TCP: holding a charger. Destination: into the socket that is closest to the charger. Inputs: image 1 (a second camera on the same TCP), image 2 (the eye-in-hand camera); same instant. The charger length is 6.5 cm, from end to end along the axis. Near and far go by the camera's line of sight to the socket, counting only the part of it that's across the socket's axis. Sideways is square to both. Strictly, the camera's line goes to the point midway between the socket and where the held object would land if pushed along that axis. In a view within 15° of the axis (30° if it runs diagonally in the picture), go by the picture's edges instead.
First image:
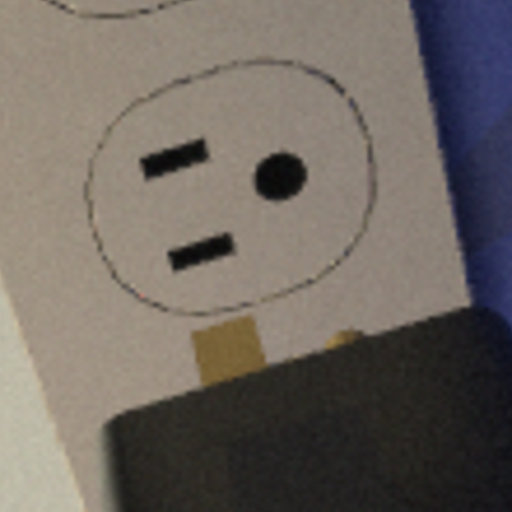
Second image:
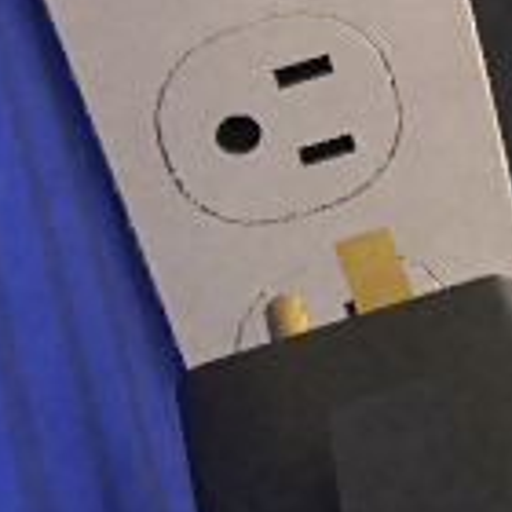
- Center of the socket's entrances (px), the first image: [231, 192]
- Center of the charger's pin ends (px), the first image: [289, 366]
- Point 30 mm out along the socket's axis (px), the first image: [269, 316]
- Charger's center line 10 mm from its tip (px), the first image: [303, 414]
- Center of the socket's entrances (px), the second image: [279, 122]
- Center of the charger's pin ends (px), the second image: [331, 293]
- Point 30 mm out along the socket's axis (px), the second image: [316, 234]
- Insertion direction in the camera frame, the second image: [-0.02, -0.66, 0.75]
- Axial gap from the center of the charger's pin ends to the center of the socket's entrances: 41.9 mm
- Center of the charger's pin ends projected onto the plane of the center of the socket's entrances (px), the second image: [278, 127]
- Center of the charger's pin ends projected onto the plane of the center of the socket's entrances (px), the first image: [232, 186]
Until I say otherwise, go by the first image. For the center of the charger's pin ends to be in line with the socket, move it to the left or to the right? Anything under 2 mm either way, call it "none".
none
